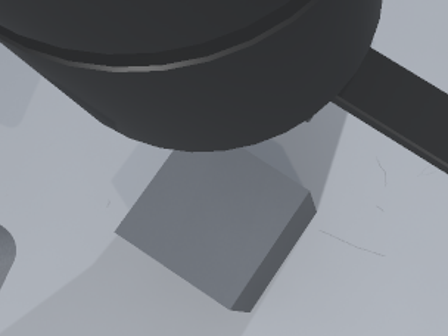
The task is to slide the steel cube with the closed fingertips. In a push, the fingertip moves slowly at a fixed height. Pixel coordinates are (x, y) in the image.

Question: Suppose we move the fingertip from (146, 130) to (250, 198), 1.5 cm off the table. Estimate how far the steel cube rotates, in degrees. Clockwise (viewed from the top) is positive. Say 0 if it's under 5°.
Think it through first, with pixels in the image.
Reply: In the image, it goes mostly right.
The center of mass is at (224, 221).
The push's line passes above the center of mass.
Pushing right, above the center of mass, turns it clockwise.
Answer: 26
